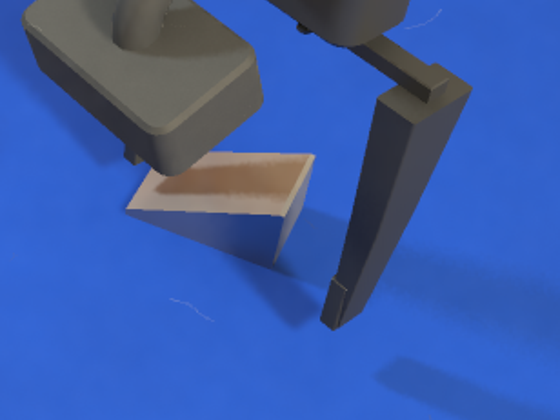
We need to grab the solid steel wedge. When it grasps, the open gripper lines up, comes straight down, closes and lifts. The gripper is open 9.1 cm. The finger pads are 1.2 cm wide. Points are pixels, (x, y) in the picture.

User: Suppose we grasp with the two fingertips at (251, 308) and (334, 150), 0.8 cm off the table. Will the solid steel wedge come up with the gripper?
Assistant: Yes
